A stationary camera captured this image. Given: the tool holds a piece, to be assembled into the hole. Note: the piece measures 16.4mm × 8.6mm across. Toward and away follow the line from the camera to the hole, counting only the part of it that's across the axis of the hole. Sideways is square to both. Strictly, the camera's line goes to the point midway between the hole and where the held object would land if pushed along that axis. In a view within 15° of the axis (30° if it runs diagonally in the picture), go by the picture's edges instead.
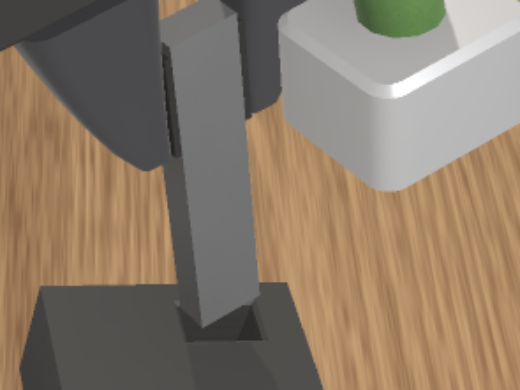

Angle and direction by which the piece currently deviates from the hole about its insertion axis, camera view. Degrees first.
23.1° counterclockwise

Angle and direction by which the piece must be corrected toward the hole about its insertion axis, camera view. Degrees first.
23.1° clockwise

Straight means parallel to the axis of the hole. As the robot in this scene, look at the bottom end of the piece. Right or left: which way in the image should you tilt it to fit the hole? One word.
left

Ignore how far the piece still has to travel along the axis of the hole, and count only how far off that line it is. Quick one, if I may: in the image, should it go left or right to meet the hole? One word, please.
right

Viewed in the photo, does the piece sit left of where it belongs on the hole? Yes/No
Yes

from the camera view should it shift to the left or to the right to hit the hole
to the right
